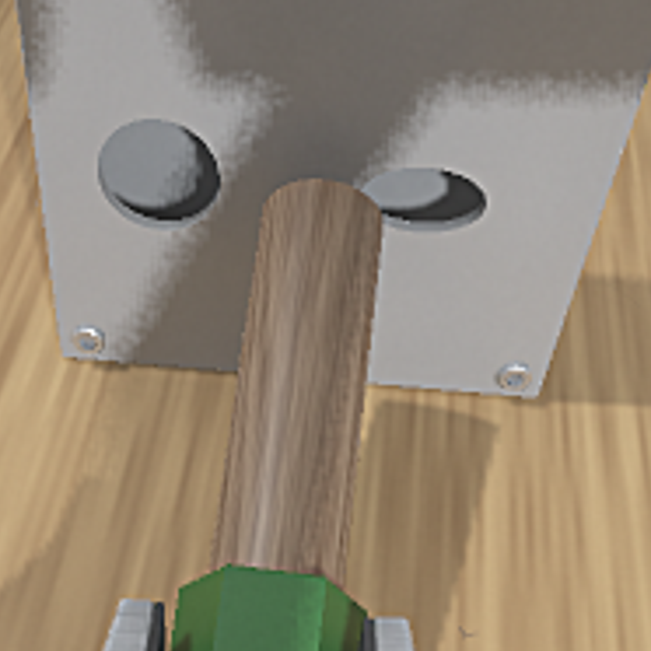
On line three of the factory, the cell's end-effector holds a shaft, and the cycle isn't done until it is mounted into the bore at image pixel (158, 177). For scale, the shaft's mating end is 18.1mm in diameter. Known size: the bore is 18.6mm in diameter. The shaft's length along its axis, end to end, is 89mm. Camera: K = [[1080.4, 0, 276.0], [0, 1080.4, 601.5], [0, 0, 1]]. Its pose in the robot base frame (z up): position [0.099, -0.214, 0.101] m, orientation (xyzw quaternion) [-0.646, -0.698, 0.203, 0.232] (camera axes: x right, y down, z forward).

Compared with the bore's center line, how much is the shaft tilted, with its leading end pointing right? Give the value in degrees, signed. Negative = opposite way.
1
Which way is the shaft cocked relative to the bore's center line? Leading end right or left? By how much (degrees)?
Right, 1 deg
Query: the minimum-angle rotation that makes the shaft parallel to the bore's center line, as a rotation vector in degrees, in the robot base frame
[0, -18, 3]
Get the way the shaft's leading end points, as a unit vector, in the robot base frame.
[-0.95, 0.05, 0.31]
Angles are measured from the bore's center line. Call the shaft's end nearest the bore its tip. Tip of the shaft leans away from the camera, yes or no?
No
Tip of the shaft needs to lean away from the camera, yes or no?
Yes
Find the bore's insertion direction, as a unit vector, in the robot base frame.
[-1.00, 0.00, 0.00]
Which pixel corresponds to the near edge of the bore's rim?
(162, 120)
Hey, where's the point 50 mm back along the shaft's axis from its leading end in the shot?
(281, 533)
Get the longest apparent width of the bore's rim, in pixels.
126 px
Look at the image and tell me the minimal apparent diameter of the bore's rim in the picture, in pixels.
107 px
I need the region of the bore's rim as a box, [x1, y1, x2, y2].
[97, 119, 219, 230]
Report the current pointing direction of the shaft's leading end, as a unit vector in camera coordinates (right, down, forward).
[0.12, -0.94, 0.31]
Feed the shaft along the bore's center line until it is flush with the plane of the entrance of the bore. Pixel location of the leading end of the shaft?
(324, 194)
